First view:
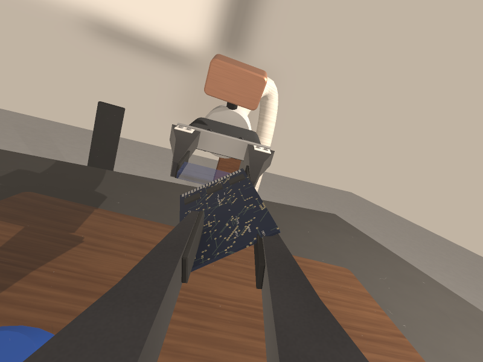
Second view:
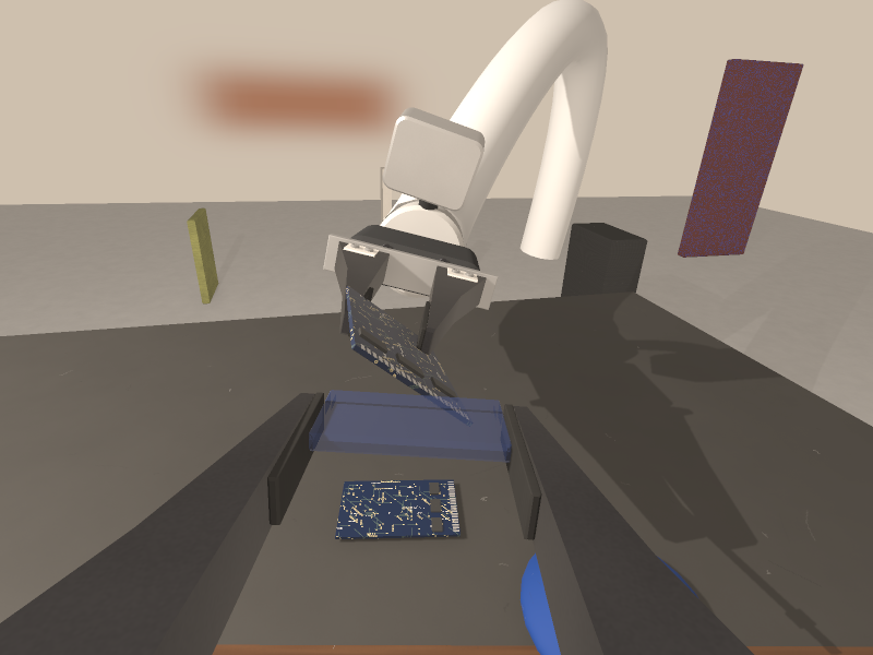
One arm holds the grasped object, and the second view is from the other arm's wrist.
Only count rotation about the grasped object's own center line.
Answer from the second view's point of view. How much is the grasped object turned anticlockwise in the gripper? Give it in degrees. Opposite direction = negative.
-25
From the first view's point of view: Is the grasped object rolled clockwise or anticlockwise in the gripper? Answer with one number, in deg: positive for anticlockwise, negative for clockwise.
25
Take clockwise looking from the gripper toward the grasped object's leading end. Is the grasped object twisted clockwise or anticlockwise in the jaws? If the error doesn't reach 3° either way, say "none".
anticlockwise
